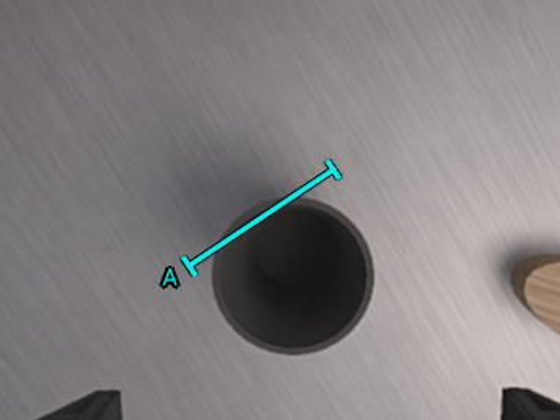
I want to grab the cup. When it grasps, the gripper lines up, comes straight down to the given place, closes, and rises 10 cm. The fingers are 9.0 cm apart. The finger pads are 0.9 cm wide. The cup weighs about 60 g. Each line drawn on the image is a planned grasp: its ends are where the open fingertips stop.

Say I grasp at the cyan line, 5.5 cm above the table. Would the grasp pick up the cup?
No.
